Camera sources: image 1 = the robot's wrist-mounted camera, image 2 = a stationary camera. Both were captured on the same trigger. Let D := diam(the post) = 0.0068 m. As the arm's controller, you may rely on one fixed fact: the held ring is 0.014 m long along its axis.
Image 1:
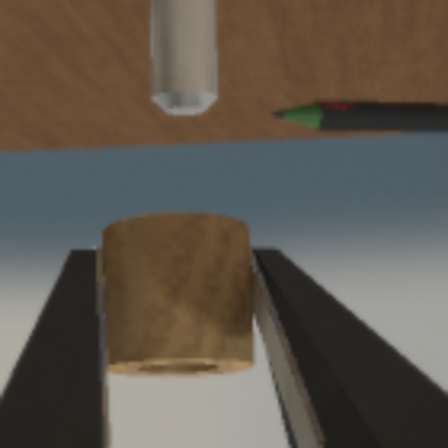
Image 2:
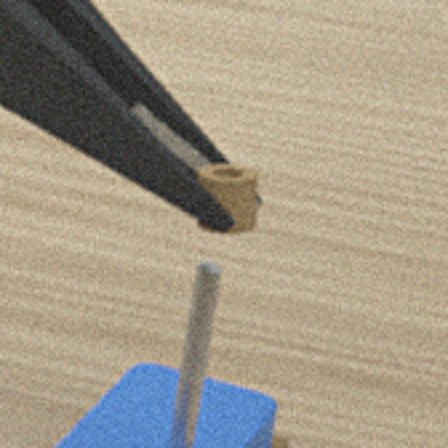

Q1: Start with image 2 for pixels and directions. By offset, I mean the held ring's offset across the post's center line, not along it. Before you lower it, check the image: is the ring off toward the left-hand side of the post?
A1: No
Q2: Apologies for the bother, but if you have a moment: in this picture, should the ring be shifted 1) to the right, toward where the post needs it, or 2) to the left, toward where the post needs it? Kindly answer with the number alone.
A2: 2
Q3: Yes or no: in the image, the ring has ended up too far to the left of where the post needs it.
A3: No
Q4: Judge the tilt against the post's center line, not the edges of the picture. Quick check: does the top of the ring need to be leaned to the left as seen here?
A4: No.
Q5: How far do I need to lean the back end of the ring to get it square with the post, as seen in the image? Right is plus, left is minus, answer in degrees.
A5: 7°
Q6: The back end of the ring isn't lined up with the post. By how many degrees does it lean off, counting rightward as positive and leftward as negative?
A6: -7°
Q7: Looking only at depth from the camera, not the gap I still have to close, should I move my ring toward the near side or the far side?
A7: Toward the far side.
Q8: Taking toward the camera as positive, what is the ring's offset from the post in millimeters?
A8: 1.9 mm
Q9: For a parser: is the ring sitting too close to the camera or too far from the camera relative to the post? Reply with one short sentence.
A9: It is too close to the camera.
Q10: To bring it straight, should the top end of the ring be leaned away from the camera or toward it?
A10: Lean it 3 degrees toward the camera.
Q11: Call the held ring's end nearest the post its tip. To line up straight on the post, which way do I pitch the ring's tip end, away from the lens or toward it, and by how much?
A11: Away from the lens, 3°
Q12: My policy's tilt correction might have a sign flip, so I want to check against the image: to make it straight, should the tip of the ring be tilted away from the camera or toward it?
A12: The tip should be tilted away from the camera.
